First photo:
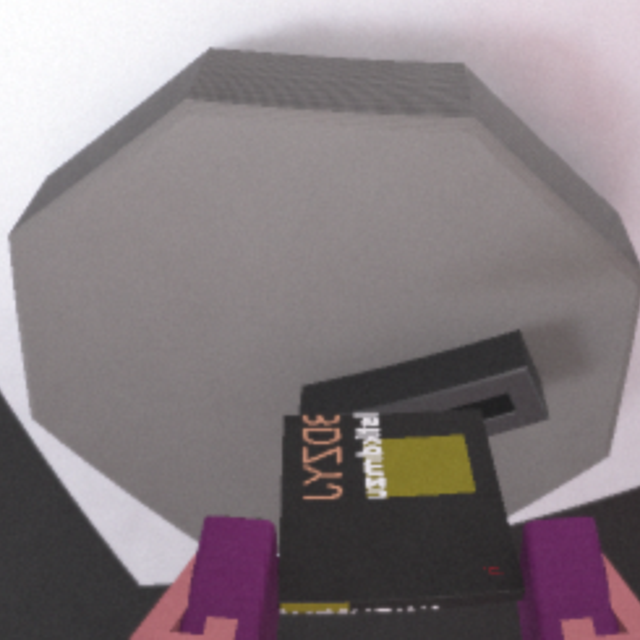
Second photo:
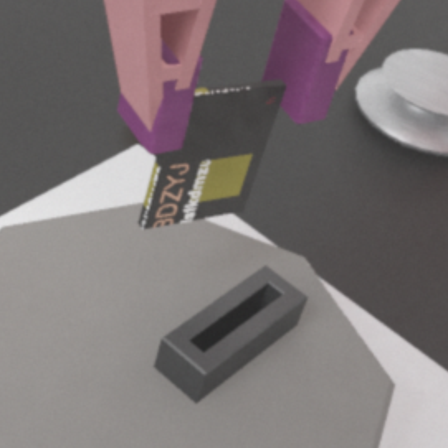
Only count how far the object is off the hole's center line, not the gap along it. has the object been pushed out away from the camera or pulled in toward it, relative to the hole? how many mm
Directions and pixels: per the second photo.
pushed out away from the camera, 8.0 mm
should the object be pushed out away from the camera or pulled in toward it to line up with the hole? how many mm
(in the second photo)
pulled in toward the camera, 8.0 mm
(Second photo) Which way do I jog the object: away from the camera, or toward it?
toward
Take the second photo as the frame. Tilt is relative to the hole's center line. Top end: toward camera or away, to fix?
toward
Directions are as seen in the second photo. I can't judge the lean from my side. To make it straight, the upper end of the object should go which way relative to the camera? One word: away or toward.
toward
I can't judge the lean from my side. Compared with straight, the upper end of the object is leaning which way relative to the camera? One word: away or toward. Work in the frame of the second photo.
away
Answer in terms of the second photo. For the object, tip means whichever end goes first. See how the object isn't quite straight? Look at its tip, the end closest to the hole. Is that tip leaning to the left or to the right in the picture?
Left
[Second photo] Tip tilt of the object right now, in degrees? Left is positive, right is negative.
+2°
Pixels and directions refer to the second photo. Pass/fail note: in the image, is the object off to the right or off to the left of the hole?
Off to the left
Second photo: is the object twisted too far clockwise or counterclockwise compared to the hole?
clockwise
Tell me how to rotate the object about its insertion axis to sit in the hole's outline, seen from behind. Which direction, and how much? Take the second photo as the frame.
Counterclockwise, 19 degrees
